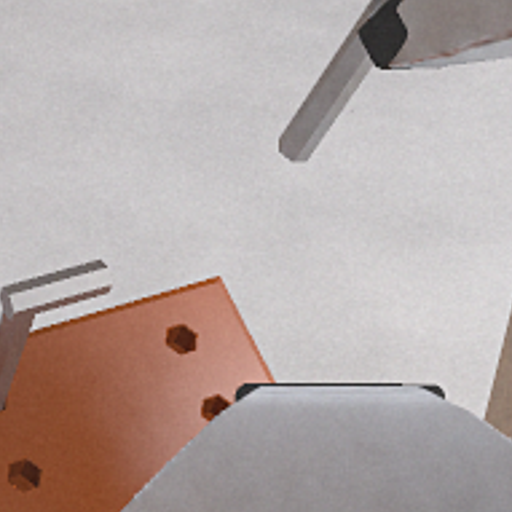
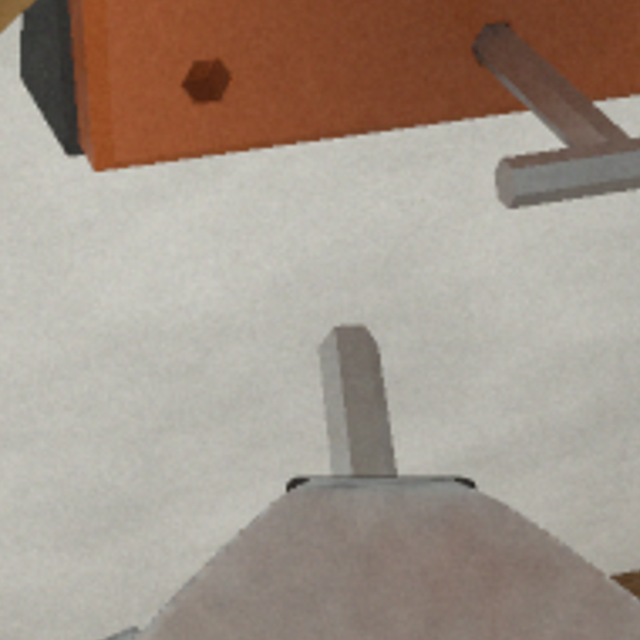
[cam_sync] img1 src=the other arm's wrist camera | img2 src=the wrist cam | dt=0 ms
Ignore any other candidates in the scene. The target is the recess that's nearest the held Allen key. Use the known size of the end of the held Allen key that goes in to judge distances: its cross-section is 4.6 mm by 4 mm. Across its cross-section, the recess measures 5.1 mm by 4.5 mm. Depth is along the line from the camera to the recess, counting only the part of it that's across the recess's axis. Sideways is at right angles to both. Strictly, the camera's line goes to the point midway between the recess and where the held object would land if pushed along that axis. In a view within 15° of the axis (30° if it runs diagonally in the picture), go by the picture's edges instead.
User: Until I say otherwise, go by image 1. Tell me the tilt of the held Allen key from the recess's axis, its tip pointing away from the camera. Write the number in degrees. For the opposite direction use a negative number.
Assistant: -15

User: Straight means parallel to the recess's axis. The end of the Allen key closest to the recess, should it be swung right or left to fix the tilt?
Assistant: It should be swung right.

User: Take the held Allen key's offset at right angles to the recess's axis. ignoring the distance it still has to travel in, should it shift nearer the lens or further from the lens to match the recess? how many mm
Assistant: nearer the lens, 2.1 mm

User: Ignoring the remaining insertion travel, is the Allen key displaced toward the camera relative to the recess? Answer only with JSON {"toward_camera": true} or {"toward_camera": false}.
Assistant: {"toward_camera": false}
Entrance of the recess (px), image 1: (181, 339)
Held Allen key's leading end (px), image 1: (291, 151)
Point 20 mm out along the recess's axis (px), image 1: (216, 270)
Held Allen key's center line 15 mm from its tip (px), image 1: (348, 67)
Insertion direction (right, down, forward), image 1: [-0.26, 0.47, 0.84]
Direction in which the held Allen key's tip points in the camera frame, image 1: [-0.44, 0.61, 0.67]
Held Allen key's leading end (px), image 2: (348, 344)
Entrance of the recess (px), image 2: (207, 82)
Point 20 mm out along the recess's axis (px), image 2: (269, 172)
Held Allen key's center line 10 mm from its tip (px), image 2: (359, 432)
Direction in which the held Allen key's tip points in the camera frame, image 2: [-0.04, -0.69, 0.72]
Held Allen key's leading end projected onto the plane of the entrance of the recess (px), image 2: (182, 86)
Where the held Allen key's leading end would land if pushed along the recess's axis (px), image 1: (196, 333)
